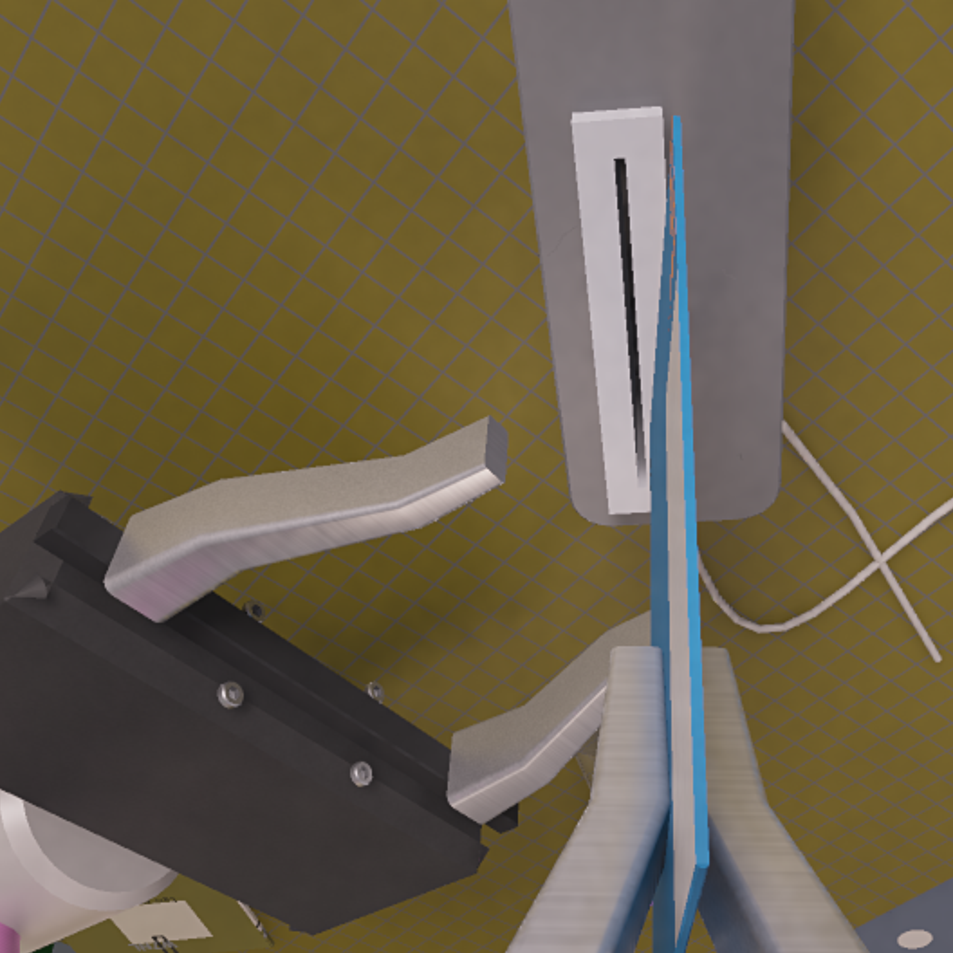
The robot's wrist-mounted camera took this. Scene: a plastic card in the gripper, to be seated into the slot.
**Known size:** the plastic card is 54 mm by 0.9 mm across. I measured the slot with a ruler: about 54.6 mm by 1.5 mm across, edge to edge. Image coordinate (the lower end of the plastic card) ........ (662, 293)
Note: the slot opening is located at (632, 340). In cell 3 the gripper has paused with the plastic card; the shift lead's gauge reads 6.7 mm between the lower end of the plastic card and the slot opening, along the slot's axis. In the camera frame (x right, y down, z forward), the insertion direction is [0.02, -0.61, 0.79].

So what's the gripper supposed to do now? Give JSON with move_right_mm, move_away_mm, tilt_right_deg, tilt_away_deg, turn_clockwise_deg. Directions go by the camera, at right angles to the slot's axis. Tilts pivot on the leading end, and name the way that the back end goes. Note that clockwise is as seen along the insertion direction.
{"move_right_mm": -4.6, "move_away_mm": 10.8, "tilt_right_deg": 2, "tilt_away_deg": -14, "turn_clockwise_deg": -6}
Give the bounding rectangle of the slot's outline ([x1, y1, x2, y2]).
[614, 163, 647, 484]
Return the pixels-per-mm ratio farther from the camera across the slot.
6.0
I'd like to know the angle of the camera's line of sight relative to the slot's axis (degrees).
30
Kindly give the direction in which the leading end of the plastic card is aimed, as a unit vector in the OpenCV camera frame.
[0.03, -0.79, 0.62]
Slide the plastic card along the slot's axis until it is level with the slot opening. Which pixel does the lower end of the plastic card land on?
(661, 271)
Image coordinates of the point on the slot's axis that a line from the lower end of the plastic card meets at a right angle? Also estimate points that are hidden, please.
(633, 364)
